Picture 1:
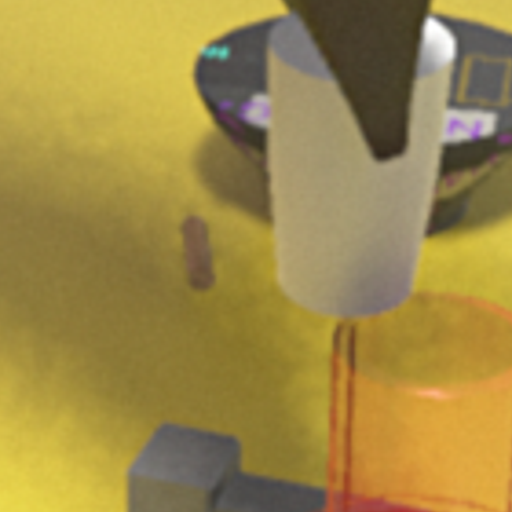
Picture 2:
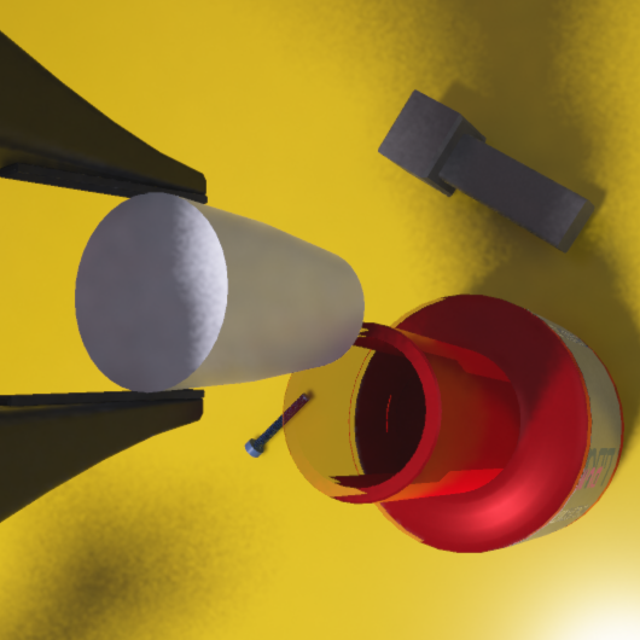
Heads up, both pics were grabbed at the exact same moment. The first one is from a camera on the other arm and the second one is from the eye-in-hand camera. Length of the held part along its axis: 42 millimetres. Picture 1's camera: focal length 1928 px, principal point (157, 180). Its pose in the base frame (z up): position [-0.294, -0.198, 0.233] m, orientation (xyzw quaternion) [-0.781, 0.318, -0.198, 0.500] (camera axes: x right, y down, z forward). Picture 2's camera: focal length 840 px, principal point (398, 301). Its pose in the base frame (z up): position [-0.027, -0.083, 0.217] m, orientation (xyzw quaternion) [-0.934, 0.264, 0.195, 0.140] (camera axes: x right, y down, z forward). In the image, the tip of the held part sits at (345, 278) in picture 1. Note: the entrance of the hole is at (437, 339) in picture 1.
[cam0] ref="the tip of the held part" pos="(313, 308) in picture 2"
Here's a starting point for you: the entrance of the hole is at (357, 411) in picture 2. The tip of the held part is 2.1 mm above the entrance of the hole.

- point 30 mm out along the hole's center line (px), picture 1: (448, 160)
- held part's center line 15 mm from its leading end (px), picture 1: (350, 198)
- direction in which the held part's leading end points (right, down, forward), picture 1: [-0.01, 0.86, 0.51]
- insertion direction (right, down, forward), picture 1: [0.01, 0.91, 0.42]
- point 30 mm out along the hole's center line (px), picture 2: (257, 402)
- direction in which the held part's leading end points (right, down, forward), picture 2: [0.45, 0.06, 0.89]
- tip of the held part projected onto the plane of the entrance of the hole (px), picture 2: (319, 309)
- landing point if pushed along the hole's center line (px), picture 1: (344, 290)
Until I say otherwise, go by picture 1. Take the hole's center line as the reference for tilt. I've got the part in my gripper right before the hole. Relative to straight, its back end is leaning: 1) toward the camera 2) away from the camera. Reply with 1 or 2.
1
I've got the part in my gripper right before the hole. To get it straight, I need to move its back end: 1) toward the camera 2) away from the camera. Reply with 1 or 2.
2
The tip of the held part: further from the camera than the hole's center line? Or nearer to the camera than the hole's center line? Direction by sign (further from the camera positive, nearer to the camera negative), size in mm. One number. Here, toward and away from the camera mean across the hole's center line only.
14
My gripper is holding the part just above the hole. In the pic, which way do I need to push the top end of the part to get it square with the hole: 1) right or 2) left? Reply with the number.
2
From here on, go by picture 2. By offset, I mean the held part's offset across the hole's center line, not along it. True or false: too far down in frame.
False
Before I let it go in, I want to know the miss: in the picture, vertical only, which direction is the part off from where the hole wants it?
Up
